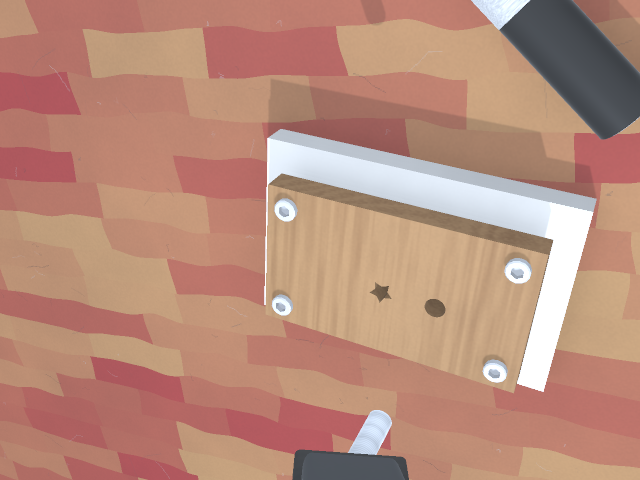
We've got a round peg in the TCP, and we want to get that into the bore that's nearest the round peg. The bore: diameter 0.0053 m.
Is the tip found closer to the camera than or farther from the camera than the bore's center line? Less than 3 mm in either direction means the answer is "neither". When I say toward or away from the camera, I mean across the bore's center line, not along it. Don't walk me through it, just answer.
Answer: neither
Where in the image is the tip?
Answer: [380, 419]
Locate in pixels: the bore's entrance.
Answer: [434, 308]
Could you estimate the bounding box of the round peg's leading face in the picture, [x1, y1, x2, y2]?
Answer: [368, 409, 391, 429]
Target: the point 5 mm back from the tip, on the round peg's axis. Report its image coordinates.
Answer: [371, 436]
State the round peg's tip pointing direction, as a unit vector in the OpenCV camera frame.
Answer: [0.41, -0.44, 0.80]
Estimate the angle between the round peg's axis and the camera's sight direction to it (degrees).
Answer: 45
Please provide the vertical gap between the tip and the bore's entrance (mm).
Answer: 42.1
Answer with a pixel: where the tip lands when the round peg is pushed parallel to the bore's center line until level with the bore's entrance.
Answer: [438, 310]
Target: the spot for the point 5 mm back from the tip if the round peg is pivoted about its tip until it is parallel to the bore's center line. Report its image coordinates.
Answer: [371, 436]
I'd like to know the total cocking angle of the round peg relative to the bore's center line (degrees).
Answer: 0
